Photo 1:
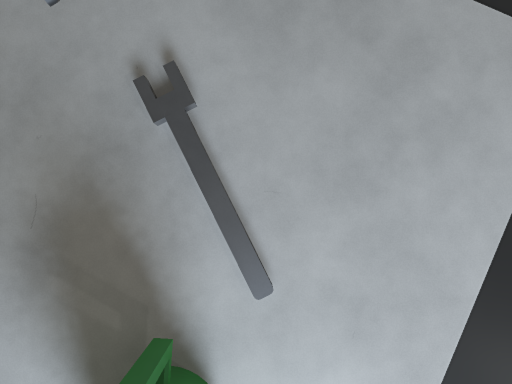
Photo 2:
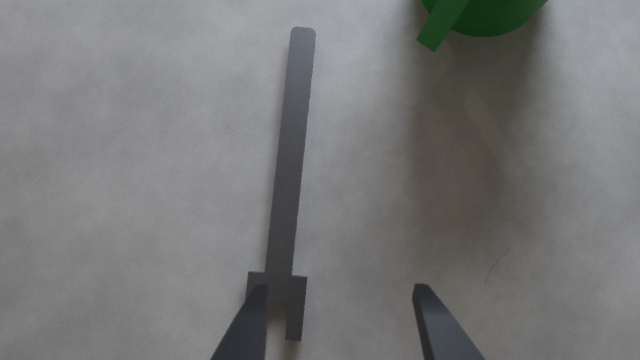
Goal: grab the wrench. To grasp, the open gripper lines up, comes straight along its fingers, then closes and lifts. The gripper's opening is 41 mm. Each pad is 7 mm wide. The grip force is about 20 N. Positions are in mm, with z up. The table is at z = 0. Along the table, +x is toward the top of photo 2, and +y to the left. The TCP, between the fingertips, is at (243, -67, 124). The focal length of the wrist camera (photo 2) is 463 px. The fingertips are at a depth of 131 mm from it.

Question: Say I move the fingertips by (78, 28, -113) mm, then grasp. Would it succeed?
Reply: No
